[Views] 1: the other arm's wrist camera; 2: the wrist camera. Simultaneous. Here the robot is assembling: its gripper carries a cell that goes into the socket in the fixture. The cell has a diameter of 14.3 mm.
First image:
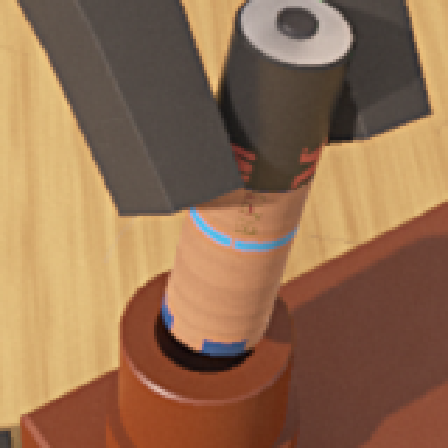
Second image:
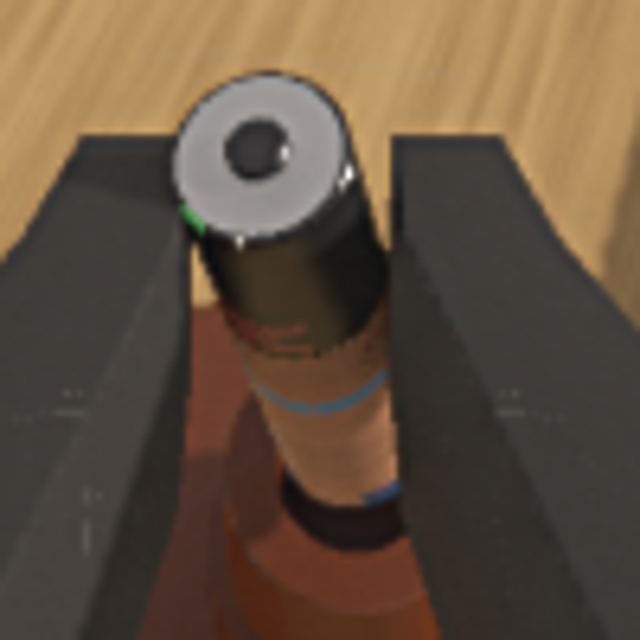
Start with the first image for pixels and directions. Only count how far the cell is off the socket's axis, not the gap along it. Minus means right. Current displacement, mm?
-0.9 mm
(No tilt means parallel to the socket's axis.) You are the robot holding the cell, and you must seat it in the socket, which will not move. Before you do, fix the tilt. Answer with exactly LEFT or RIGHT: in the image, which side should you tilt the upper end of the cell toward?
LEFT
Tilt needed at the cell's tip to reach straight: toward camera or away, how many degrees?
Away, 5°
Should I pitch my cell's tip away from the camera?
Yes.
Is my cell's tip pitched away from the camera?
No.
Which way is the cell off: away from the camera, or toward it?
toward
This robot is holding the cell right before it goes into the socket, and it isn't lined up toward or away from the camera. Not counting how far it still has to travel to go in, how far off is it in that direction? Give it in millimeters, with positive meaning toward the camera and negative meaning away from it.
+1.5 mm
